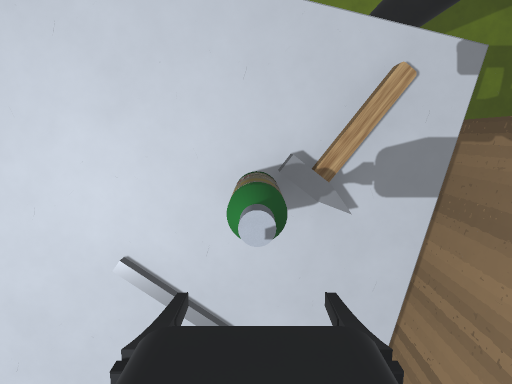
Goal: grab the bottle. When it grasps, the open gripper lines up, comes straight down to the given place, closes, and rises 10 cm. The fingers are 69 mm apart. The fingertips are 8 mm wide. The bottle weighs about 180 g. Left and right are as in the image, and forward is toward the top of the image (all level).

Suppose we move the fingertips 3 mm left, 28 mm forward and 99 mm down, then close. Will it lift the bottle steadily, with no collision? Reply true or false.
false
